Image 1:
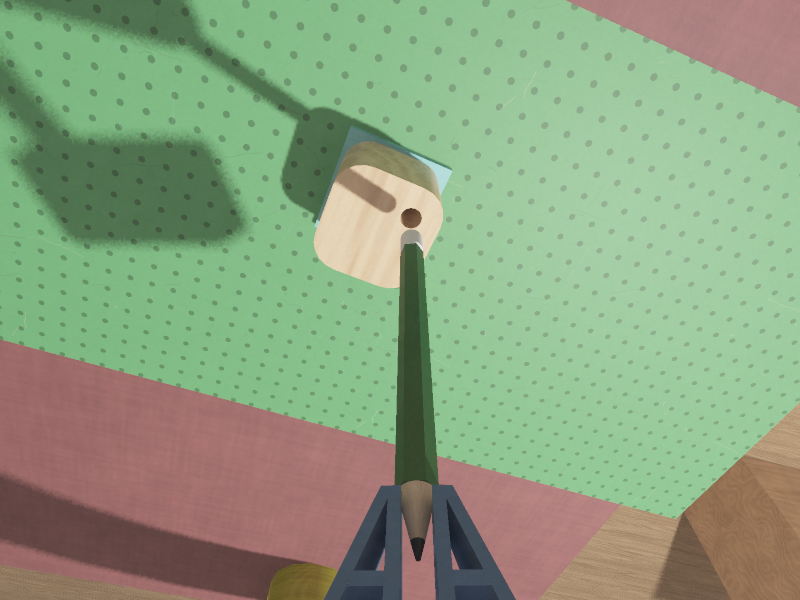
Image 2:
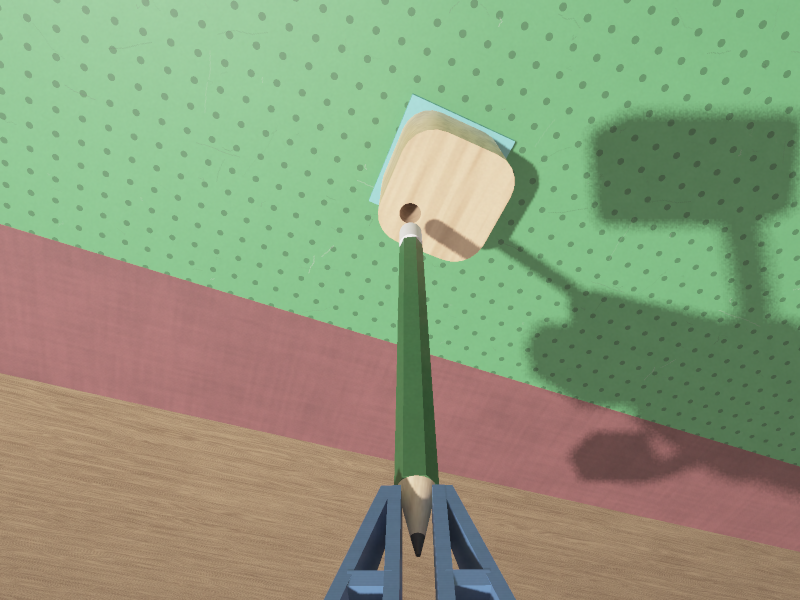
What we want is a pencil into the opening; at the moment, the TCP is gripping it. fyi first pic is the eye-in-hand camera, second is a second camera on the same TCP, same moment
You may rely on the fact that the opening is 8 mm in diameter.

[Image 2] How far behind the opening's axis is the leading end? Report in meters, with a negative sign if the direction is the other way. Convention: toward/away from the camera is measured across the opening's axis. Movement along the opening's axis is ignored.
-0.0003

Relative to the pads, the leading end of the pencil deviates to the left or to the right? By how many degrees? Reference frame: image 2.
0°
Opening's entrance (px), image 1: (411, 218)
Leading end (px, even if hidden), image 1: (411, 238)
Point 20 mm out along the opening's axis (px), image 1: (411, 240)
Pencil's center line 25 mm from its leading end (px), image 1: (412, 272)
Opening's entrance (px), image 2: (410, 213)
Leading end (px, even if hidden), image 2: (410, 231)
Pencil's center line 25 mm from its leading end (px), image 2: (411, 266)
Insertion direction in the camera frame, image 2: [0.01, -0.52, 0.85]
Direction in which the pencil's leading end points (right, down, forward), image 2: [0.01, -0.53, 0.85]
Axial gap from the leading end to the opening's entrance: 0.0173 m
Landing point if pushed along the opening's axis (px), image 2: (410, 212)
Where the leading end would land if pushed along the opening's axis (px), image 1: (411, 219)

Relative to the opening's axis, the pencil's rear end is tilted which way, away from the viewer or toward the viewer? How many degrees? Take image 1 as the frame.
0°
